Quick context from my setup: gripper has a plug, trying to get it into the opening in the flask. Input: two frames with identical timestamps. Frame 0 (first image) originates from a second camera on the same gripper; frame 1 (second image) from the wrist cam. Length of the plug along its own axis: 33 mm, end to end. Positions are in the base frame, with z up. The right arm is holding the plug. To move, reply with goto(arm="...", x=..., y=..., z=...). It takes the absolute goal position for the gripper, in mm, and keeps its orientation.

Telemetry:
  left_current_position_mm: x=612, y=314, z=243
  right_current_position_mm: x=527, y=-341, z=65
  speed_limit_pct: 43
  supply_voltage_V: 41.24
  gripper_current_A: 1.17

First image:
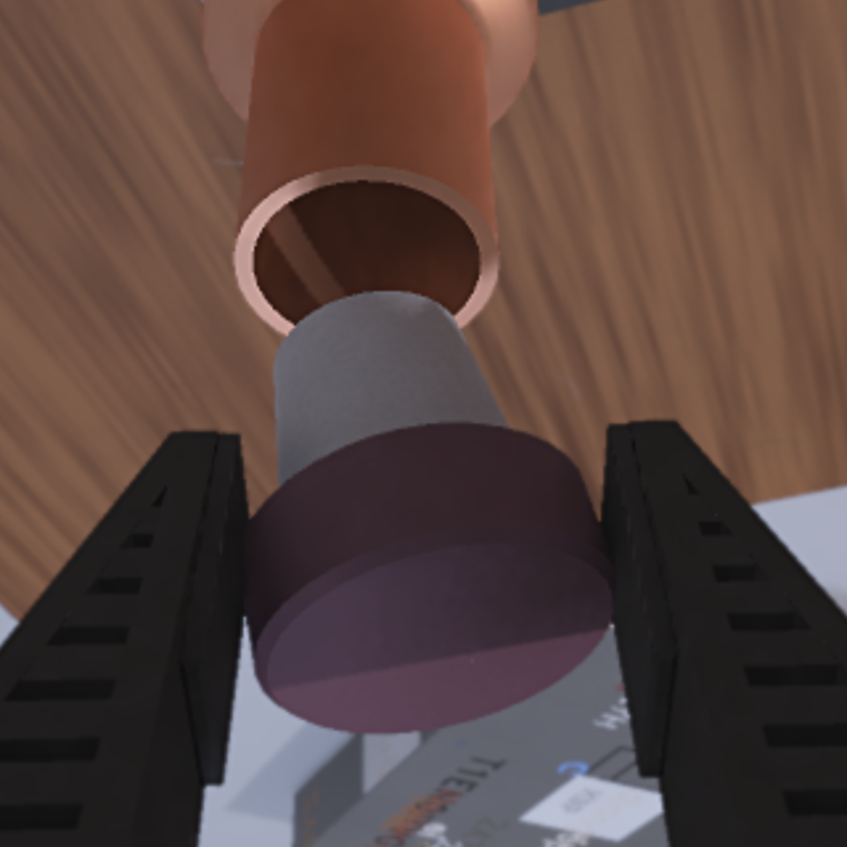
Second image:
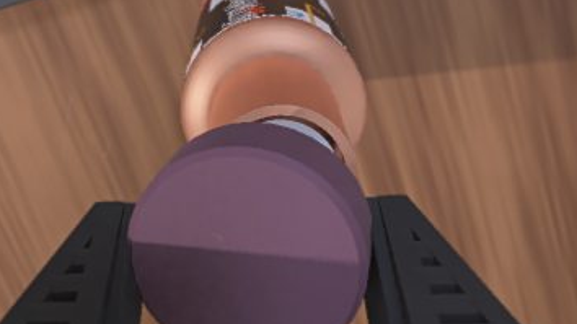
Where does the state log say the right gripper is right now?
x=527, y=-341, z=65

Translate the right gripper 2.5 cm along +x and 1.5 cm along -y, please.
goto(arm="right", x=552, y=-356, z=65)
